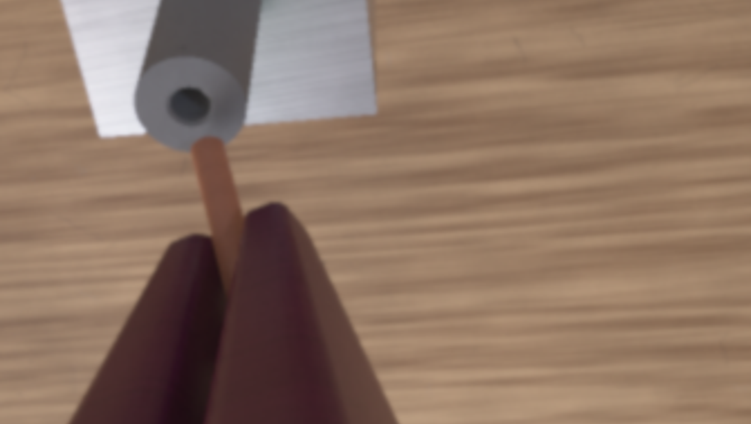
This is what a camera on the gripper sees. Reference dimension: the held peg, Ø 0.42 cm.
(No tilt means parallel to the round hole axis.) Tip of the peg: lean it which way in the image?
Right

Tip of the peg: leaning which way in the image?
Left

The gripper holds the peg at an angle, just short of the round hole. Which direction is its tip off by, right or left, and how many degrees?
Left, 20 degrees

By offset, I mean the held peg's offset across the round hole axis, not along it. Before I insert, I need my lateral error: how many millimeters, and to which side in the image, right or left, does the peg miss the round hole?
2.8 mm, right

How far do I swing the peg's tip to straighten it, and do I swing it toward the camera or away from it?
14°, away from the camera

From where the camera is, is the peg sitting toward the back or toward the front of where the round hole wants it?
back

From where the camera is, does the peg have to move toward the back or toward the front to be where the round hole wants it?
front

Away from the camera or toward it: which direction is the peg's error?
Away from the camera.
